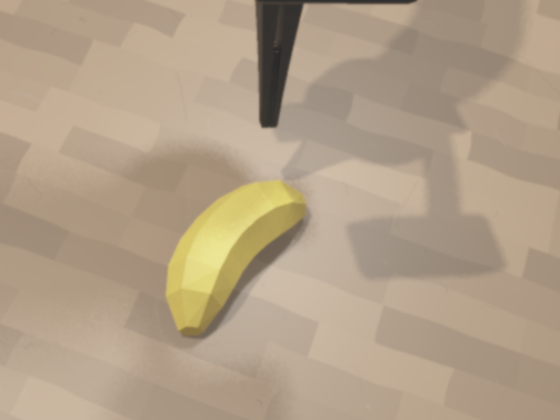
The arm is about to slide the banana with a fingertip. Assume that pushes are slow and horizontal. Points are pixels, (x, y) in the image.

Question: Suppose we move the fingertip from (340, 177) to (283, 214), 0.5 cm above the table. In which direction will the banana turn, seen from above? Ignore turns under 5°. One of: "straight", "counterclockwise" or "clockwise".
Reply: straight
